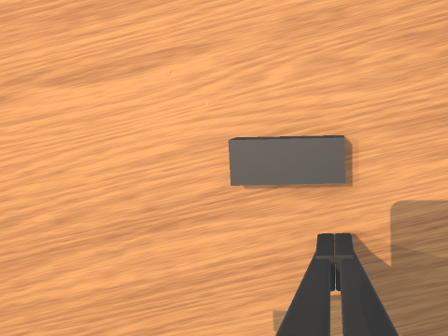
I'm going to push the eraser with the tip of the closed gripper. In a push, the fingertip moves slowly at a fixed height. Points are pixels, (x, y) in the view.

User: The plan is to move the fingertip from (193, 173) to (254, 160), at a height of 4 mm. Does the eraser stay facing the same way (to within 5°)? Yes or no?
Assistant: Yes
